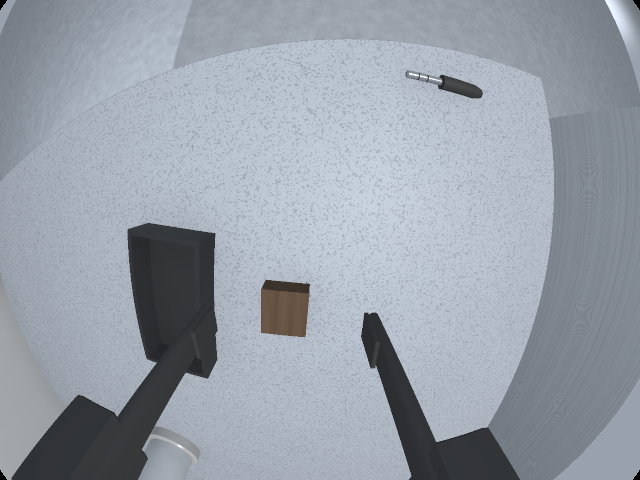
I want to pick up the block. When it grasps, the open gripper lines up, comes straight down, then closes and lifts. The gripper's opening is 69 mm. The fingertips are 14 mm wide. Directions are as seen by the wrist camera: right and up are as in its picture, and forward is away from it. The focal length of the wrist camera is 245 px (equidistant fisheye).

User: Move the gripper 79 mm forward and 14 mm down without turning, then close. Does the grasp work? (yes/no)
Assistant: yes
